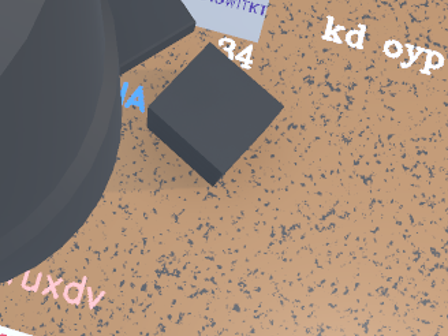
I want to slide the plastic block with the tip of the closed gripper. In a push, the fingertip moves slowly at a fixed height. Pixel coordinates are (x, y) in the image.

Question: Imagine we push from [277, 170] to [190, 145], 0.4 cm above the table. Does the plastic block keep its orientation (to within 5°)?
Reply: No.
